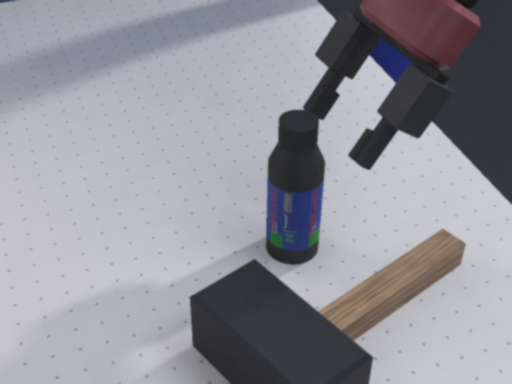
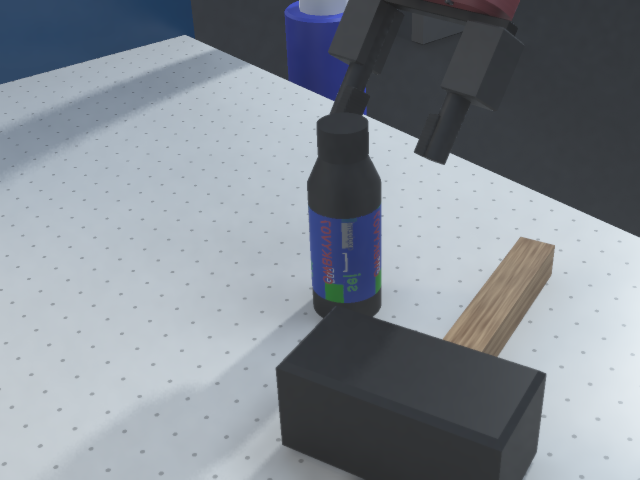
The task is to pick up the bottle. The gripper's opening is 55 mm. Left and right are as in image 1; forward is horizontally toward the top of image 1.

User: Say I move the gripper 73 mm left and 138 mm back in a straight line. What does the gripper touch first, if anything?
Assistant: The bottle
